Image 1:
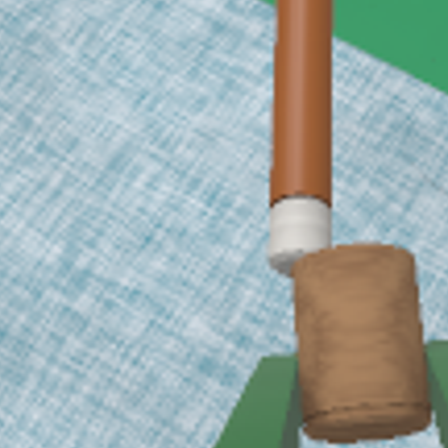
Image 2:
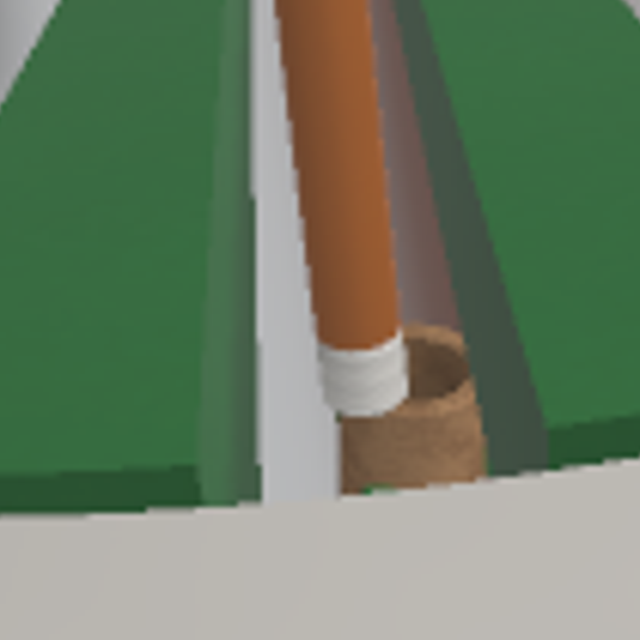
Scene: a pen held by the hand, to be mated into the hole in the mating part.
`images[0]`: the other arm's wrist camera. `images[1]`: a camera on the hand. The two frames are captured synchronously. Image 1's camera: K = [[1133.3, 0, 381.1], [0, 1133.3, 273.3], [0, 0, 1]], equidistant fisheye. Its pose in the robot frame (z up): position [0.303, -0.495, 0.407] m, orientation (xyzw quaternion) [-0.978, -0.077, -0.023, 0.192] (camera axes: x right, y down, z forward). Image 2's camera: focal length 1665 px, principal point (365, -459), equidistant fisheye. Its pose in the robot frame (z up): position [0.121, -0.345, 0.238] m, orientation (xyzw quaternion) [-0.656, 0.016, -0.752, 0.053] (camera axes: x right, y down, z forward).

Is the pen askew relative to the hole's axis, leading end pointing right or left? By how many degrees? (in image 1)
4° left
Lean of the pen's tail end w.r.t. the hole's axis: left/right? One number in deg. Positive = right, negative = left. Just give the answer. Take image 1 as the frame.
4
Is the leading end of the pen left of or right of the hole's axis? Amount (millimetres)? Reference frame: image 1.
7.7 mm left
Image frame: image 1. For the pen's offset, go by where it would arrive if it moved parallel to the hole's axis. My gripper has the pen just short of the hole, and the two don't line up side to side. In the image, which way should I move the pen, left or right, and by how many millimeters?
Right, 7.7 mm
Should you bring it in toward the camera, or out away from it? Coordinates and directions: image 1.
In toward the camera
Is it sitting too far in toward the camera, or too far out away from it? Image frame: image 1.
Too far out away from it
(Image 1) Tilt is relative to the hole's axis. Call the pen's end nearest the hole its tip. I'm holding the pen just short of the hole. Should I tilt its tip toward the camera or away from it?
Away from the camera.
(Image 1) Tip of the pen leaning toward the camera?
Yes
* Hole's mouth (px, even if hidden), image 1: (352, 263)
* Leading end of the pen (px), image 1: (300, 268)
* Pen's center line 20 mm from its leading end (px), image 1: (301, 149)
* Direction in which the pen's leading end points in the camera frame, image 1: [0.02, 0.92, -0.38]
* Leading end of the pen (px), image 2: (366, 398)
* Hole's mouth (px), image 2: (414, 366)
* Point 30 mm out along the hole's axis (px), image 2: (418, 157)
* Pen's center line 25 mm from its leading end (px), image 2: (344, 214)
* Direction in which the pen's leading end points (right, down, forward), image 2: [0.09, 0.99, 0.11]
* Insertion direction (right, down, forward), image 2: [0.00, 0.98, 0.18]
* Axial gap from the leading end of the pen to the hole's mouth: 1.8 mm
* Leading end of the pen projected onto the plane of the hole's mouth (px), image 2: (366, 410)
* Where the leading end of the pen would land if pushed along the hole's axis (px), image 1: (300, 280)
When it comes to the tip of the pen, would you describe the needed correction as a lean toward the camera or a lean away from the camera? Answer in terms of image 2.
Away
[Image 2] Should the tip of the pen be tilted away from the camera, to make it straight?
Yes
